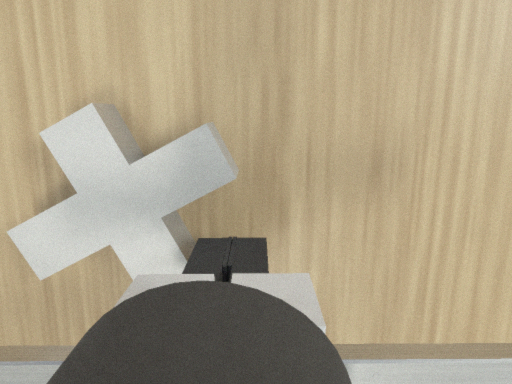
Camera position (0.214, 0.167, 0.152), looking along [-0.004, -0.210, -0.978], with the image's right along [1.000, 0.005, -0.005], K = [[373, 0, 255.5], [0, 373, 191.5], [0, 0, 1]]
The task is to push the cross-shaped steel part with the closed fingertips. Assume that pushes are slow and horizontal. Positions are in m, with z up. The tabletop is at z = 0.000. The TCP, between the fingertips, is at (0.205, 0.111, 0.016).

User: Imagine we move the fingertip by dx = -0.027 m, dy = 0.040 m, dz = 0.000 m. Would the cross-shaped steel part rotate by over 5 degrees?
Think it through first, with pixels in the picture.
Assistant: The push goes from (233, 261) to (158, 158).
In the picture, it goes mostly up.
The center of mass is at (128, 199). Projected to the push's height, it's at (123, 202).
The push's line passes right of the center of mass.
Pushing up, right of the center of mass, turns it counterclockwise.
Answer: Yes
